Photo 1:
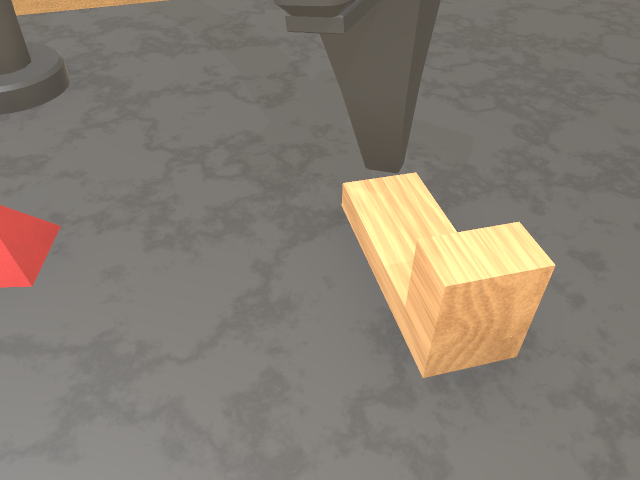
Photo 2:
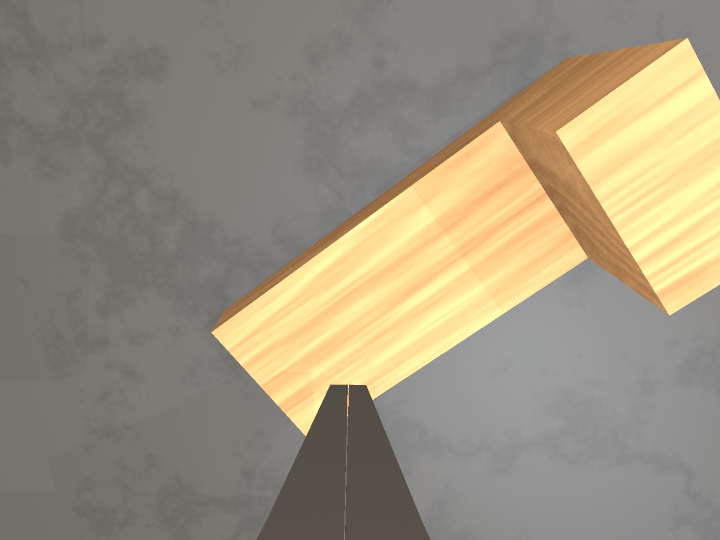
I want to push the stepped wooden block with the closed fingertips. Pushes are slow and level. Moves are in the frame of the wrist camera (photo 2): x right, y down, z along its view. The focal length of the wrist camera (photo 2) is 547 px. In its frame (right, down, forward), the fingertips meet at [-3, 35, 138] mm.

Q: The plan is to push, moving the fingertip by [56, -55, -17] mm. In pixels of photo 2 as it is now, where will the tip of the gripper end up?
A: [602, 179]

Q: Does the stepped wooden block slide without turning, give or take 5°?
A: Yes
